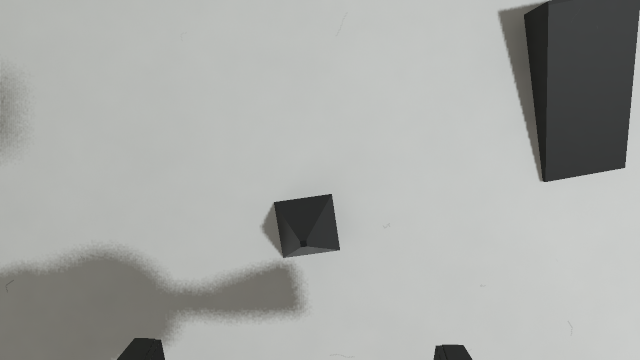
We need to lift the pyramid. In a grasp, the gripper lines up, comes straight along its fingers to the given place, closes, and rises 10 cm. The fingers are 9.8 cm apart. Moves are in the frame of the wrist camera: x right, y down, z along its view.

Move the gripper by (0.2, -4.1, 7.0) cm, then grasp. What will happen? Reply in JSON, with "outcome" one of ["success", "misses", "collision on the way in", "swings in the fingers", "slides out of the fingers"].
{"outcome": "success"}

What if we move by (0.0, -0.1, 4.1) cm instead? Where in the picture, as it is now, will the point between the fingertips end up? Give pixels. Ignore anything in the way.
(302, 315)

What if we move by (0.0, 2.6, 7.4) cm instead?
(305, 343)
